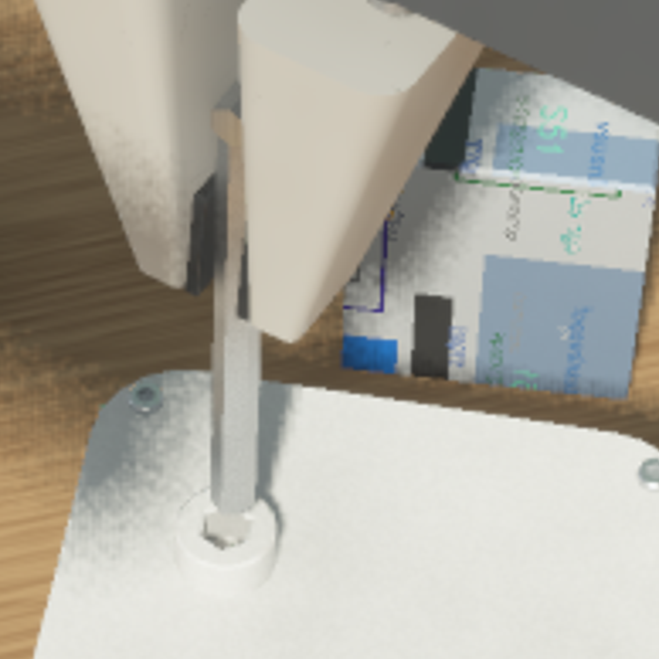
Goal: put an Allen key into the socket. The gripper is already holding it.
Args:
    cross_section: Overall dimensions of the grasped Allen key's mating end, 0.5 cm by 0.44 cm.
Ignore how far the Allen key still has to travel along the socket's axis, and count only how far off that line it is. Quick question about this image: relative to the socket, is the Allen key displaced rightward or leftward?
It's displaced rightward.
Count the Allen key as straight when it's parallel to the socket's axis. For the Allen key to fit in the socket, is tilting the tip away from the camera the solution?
Yes
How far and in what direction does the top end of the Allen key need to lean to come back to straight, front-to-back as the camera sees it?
3° toward the camera
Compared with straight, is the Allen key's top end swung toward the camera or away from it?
The top end is swung away from the camera.
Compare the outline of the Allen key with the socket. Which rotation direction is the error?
Clockwise
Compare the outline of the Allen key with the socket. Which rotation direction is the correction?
Counterclockwise
